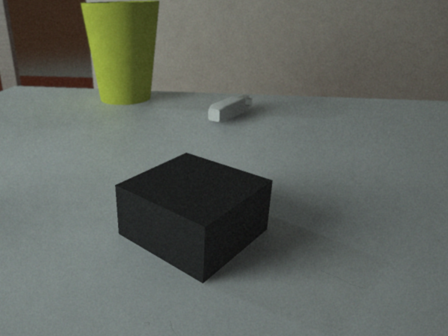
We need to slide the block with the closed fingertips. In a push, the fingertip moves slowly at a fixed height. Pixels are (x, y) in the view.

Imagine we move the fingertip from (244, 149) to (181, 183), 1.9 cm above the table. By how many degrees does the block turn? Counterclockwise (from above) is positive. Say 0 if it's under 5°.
22
